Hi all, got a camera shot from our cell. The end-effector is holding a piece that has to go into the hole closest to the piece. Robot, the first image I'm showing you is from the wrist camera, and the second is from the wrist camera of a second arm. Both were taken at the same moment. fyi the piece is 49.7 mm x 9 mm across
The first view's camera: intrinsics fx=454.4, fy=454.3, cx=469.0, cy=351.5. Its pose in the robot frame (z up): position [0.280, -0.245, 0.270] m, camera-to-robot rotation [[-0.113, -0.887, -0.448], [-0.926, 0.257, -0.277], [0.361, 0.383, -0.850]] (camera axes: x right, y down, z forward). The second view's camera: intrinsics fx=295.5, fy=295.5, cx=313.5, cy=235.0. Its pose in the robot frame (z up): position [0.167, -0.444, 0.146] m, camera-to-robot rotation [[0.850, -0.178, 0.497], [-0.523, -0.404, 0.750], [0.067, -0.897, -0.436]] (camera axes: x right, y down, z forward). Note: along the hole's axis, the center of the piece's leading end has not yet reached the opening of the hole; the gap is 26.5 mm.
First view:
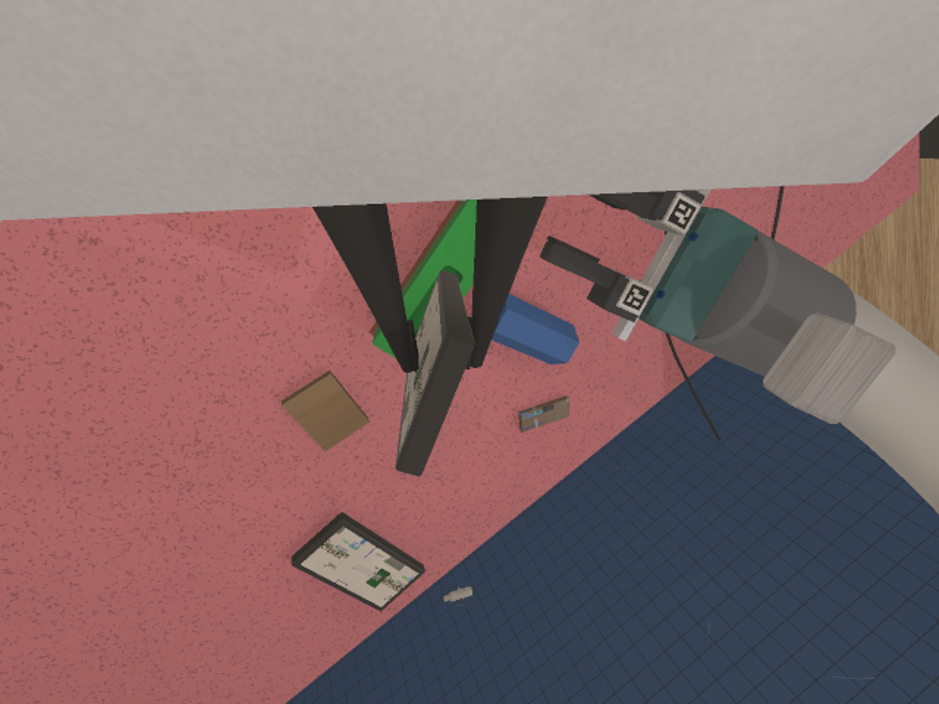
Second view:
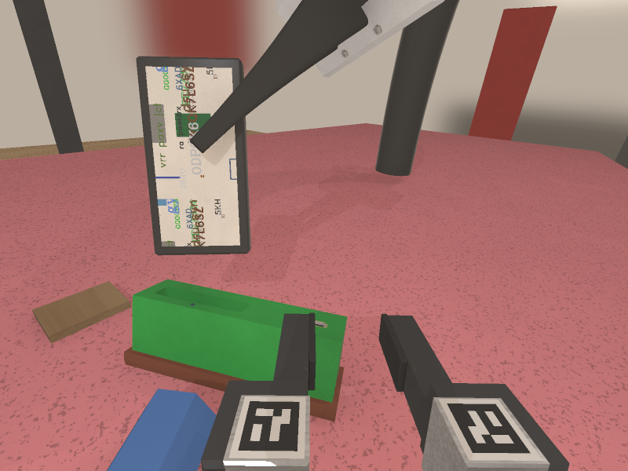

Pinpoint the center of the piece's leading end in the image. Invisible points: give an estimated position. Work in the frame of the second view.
(204, 253)
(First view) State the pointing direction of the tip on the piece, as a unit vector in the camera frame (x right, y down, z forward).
[-0.08, -0.36, 0.93]
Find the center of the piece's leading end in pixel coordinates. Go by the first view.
(432, 318)
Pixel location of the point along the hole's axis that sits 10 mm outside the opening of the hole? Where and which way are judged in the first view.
(430, 312)
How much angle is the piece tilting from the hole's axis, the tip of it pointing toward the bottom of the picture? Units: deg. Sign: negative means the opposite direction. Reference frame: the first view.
-6.1
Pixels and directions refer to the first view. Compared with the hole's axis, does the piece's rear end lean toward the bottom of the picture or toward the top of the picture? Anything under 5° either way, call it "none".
Down
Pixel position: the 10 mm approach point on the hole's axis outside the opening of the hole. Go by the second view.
(203, 281)
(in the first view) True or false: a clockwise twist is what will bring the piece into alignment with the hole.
True
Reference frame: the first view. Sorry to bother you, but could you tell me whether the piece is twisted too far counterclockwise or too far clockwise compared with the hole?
Counterclockwise
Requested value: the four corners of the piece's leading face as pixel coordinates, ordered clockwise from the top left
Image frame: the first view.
(442, 272), (454, 276), (422, 360), (411, 357)
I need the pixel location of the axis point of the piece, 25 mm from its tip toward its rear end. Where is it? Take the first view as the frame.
(432, 334)
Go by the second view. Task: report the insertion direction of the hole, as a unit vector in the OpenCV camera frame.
[-0.12, 0.97, 0.19]
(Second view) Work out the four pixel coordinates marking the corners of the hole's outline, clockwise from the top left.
(153, 293), (168, 285), (250, 303), (241, 312)
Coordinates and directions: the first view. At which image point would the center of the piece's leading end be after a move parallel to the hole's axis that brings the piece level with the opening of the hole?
(428, 309)
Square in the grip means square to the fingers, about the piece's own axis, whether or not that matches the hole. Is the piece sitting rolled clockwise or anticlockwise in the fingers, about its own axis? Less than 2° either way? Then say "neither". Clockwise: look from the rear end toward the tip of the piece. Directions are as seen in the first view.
Clockwise
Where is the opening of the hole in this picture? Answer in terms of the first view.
(428, 309)
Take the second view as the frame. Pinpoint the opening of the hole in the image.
(202, 298)
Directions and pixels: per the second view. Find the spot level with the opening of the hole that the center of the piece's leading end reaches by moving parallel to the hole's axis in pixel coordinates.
(202, 298)
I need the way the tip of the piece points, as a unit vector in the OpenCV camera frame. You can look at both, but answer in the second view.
[0.00, 0.99, 0.17]
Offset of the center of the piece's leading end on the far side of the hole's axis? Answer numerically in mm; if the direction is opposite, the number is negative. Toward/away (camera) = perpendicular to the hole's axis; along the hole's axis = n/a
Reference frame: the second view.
+0.3
